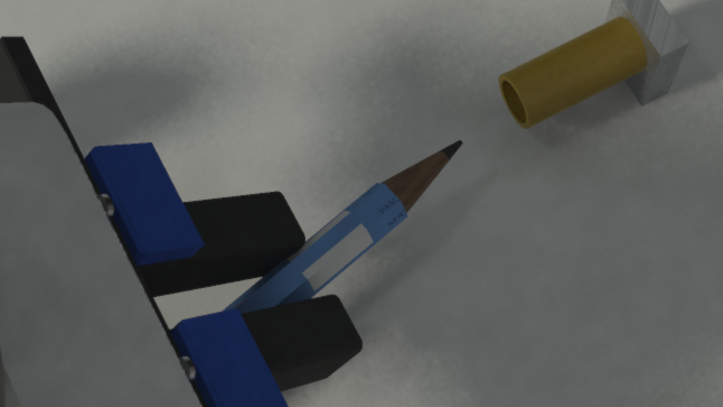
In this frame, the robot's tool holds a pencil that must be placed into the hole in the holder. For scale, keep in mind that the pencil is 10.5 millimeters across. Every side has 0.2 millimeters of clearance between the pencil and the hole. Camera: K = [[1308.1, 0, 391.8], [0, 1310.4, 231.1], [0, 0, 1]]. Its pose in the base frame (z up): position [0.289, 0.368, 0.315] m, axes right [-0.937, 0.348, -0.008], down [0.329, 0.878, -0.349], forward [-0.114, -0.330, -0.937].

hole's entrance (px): (513, 101)
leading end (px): (461, 141)
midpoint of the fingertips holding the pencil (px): (303, 284)
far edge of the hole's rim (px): (508, 104)
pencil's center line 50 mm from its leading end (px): (291, 284)
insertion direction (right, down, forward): [0.88, -0.45, 0.16]
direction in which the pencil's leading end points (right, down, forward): [0.74, -0.63, 0.23]
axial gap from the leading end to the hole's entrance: 16.9 mm
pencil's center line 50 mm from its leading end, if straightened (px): (261, 242)
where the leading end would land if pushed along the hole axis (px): (526, 109)
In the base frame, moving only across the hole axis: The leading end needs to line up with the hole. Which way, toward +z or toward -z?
-z
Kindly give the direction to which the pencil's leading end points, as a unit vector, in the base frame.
[-0.93, -0.37, 0.00]
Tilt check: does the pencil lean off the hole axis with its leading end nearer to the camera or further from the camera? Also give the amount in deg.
further, 5 degrees
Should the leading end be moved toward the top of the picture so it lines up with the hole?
yes
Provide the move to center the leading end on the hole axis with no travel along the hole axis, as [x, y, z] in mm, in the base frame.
[0.7, -4.8, -5.1]
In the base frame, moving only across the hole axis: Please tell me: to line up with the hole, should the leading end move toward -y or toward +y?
-y
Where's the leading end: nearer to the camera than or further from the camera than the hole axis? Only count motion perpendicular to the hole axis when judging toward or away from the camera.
nearer
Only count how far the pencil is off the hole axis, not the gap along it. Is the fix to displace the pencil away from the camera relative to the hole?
Yes
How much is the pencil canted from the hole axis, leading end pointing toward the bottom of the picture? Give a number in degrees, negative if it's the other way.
-13
